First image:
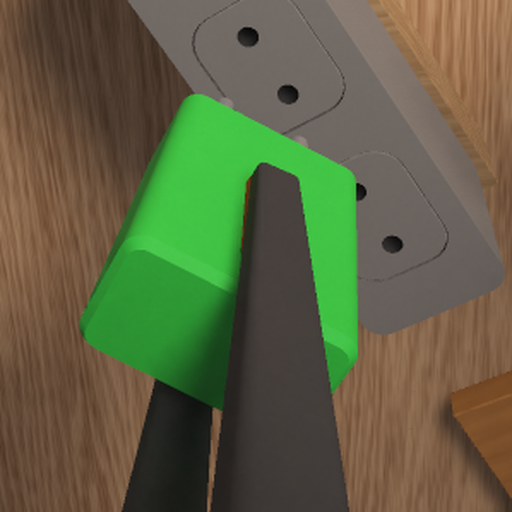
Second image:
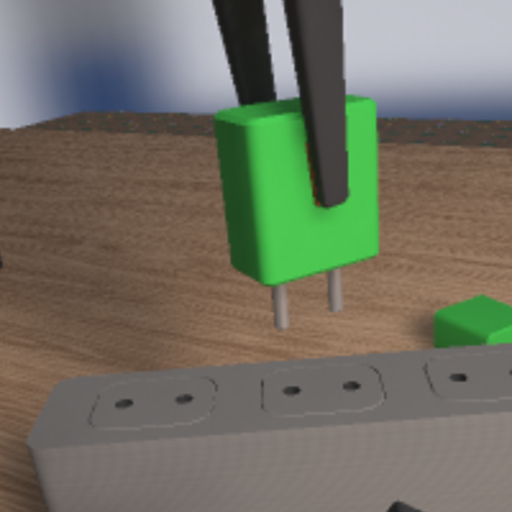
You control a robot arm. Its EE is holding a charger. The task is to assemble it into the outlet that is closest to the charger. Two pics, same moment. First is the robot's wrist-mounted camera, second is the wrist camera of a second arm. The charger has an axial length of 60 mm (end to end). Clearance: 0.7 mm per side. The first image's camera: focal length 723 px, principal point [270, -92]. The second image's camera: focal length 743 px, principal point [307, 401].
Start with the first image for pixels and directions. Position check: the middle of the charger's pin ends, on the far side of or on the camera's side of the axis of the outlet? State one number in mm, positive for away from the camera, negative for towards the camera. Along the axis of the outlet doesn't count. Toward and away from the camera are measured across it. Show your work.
The first image: tip at [261, 124], outlet at [268, 66]
The second image: tip at [309, 318], outlet at [321, 388]
Let g be the gap along the axis, d the offset away from the first image's camera, and s the offset to the right in the first image
s ≈ 1.5 mm
In the first image it looks 12.9 mm out along the axis: 0.48 g + 0.88 d - 0.01 s = 12.9
In the second image it looks 21.0 mm out along the axis: 0.87 g + 0.33 d - 0.36 s = 21.0
Solving: g = 24.2 mm, d = 1.5 mm
Answer: +1.5
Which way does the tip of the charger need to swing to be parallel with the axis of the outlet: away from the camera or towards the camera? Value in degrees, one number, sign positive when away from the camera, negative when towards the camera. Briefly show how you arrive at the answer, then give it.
Tip at [261, 124]
50 mm back along its center line: [225, 294]
If it were straight, that would be at [225, 294]
The difference has a component of 0.0 px away from the camera
At about 4.99 px/mm, that's 0.0 / 4.99 = 0.0 mm
Its tail end leans asin(0.0 / 50) = 0° that way
Answer: 0
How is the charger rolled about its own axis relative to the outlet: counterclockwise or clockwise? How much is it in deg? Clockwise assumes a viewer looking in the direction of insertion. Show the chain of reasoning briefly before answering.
Across its tip, its midline runs from [216, 100] to [306, 147]
Matched to the outlet, that would run from [233, 84] to [289, 162]
So it's rolled about 30° counterclockwise
Answer: 30° counterclockwise
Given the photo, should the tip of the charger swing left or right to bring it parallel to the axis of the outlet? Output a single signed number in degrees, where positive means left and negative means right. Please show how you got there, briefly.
Tip at [261, 124]
50 mm back along its center line: [225, 294]
If it were straight, that would be at [225, 294]
The difference has a component of 0.0 px right
At about 6.19 px/mm, that's 0.0 / 6.19 = 0.0 mm
Its tail end leans asin(0.0 / 50) = 0° that way
Answer: 0
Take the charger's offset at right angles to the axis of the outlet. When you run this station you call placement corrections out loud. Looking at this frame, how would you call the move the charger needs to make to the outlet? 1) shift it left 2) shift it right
1
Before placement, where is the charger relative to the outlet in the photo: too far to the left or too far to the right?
It's too far to the right.
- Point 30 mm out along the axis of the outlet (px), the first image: [253, 130]
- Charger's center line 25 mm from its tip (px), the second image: [303, 237]
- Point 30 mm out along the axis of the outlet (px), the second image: [315, 299]
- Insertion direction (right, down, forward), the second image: [0.07, 0.86, 0.50]
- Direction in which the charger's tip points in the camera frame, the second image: [0.07, 0.86, 0.50]
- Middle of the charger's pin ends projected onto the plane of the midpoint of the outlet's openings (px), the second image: [314, 388]
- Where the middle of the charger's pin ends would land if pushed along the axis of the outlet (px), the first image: [272, 73]
